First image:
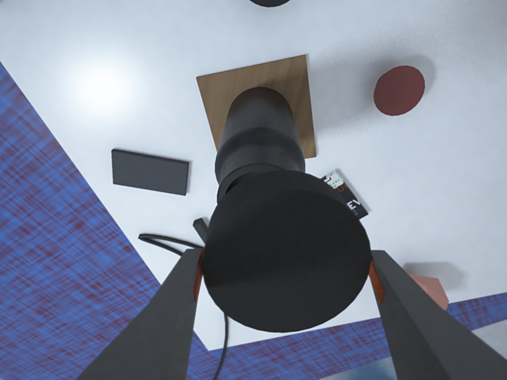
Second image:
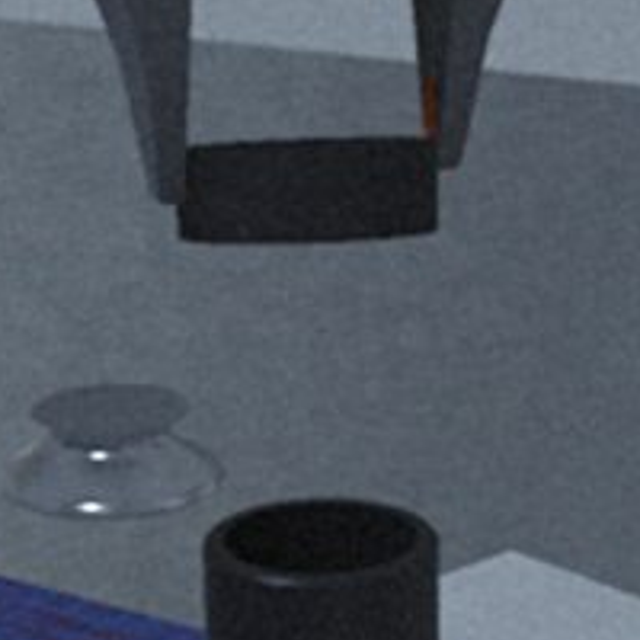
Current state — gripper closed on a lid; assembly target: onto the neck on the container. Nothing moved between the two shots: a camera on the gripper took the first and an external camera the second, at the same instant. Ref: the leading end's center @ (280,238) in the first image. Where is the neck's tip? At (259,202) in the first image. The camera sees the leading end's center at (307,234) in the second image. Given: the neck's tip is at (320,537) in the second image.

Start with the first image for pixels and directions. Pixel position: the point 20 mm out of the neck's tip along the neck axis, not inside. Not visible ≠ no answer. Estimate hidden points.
(259,228)

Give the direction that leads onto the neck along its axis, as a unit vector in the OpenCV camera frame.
[0.01, -0.52, 0.85]

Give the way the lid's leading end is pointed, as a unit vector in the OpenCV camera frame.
[-0.05, -0.37, 0.93]

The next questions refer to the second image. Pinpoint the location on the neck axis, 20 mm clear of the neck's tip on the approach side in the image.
(318,429)

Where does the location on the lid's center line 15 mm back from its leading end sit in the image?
(305,147)

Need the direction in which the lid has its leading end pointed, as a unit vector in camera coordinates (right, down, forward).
[0.04, 0.97, 0.22]

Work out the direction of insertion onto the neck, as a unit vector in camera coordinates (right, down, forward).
[0.04, 0.92, 0.40]

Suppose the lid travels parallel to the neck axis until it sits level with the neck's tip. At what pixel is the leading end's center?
(313,497)

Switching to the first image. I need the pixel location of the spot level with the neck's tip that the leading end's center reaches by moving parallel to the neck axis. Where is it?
(274,166)

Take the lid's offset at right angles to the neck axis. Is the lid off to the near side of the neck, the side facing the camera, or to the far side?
near

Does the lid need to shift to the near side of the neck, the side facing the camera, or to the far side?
far

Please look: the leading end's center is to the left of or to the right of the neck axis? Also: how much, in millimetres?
right, 7.3 mm

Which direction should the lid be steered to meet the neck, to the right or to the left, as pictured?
It should be steered to the left.

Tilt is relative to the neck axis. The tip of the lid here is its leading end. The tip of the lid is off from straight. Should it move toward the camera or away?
toward

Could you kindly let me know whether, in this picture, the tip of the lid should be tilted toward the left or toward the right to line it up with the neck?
The tip should be tilted toward the right.

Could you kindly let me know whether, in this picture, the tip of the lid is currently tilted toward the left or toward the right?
The tip is tilted toward the left.

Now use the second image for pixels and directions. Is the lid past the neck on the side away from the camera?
Yes

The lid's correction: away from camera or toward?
Toward the camera.

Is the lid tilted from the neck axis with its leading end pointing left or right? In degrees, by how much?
0°
